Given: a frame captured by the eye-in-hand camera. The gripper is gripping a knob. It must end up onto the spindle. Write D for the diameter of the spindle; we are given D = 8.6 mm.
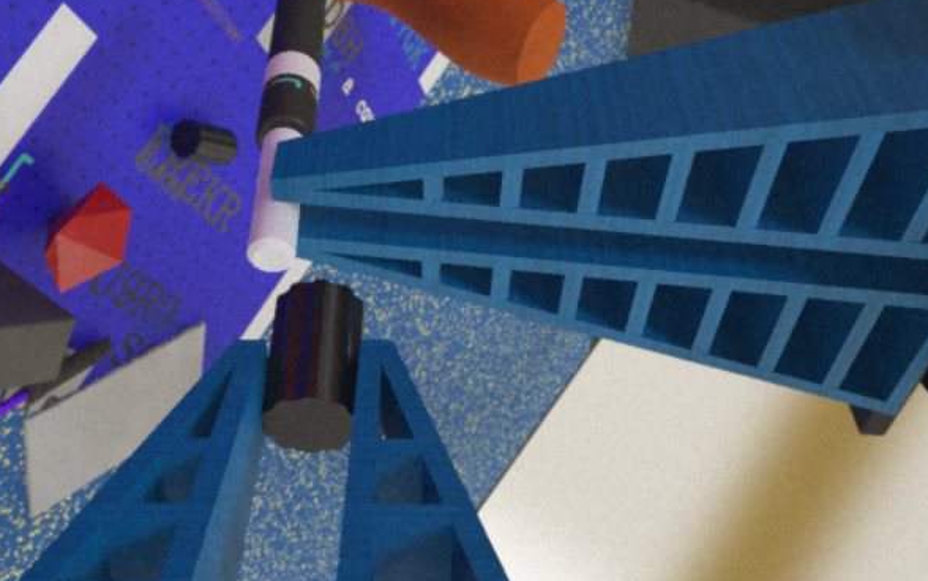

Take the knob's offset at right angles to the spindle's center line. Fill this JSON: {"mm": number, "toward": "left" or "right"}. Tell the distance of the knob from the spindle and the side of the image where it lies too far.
{"mm": 9.4, "toward": "right"}
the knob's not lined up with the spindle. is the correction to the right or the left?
to the left
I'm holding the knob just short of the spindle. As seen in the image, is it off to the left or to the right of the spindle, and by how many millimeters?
To the right, 9.4 mm
